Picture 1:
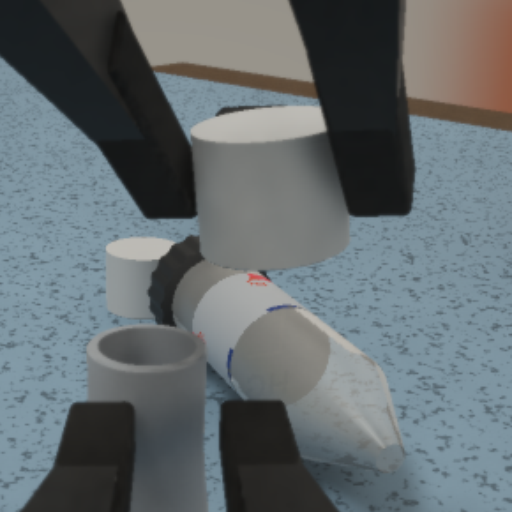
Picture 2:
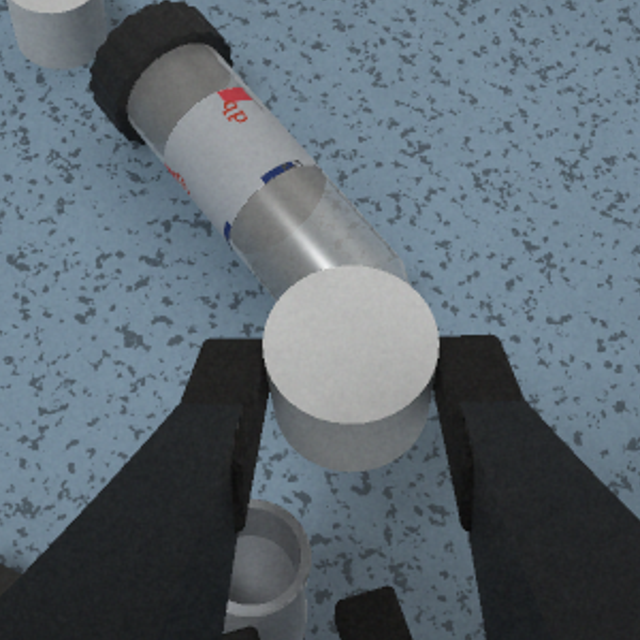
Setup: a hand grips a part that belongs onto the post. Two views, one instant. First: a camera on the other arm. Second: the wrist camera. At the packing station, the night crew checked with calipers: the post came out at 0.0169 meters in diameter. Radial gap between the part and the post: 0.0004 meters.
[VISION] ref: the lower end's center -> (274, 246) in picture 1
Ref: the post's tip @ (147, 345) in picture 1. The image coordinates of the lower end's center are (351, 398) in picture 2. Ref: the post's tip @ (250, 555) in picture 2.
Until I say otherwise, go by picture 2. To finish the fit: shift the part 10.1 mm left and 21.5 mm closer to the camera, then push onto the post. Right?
No. Swing the part's rear end 6 degrees right and 3 degrees farther from the camera, pivoting on its lower end. Then make that move, and slide it straight on.
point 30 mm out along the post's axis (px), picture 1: (148, 123)
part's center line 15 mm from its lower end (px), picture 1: (269, 143)
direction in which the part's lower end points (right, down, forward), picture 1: [0.11, 0.87, 0.48]
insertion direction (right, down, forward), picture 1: [-0.01, 0.88, 0.47]
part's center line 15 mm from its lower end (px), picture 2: (350, 351)
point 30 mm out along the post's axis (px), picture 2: (255, 475)
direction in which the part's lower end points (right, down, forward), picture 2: [0.04, 0.41, 0.91]
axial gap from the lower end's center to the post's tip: 9.8 mm
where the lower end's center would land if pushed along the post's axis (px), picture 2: (344, 427)
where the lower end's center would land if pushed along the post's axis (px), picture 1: (270, 308)
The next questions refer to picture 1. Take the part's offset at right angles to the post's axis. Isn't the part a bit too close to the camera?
No
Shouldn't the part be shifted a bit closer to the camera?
Yes
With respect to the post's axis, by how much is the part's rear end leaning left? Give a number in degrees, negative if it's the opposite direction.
7
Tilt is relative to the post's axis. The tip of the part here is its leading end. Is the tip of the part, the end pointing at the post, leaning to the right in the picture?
Yes
